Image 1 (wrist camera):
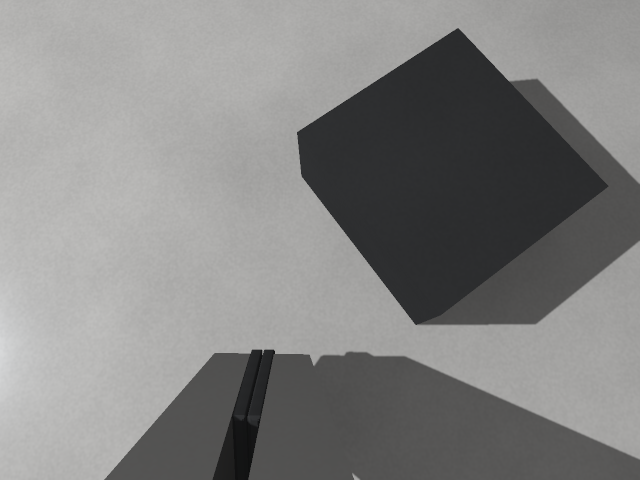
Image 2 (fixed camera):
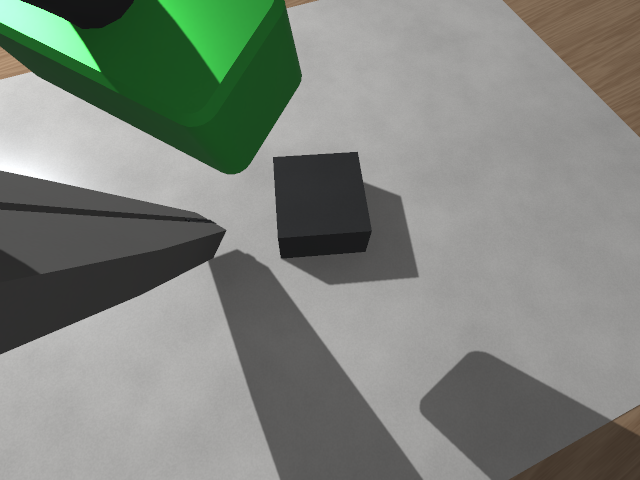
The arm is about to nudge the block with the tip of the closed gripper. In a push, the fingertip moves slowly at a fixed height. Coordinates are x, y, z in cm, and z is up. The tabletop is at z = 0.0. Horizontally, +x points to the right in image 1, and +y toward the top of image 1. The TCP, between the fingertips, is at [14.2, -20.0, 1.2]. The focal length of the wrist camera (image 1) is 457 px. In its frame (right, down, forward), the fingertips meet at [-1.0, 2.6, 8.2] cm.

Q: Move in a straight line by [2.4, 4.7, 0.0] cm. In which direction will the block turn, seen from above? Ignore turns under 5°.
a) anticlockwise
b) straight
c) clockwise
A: c

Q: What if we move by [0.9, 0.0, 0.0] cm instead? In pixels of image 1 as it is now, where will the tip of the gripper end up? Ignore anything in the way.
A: [313, 381]
